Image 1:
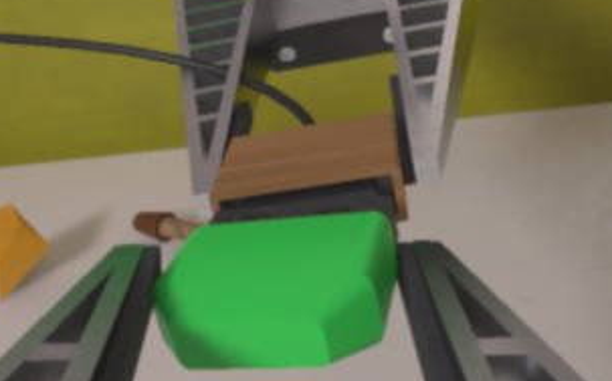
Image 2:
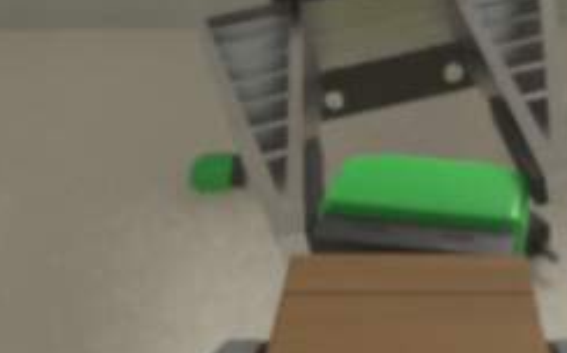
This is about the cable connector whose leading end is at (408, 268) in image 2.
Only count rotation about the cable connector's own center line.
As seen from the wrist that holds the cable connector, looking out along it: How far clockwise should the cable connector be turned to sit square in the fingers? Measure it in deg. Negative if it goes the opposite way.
13
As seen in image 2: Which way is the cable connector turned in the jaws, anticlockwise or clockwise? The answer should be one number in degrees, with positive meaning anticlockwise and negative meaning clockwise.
-13
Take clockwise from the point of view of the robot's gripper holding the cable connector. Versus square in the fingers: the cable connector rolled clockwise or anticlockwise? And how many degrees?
Anticlockwise, 13 degrees
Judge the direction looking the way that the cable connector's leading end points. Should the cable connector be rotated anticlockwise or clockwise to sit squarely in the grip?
Clockwise
